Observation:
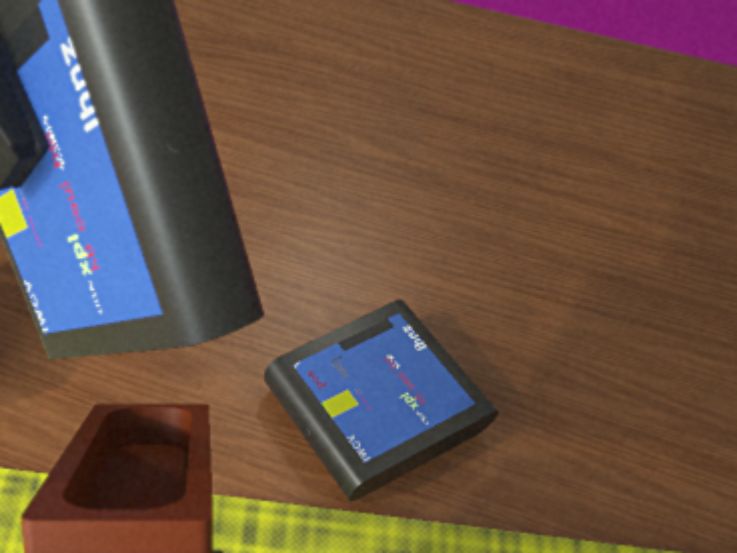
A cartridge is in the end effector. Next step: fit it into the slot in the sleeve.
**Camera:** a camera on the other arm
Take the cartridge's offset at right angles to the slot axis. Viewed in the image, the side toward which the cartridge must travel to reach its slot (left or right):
Left
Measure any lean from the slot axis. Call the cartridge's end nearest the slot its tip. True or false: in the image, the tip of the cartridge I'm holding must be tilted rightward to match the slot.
False
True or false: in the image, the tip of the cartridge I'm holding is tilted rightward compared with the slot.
True
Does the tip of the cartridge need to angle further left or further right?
Further left
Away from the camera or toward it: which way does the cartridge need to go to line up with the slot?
toward
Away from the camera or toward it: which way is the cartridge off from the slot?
away
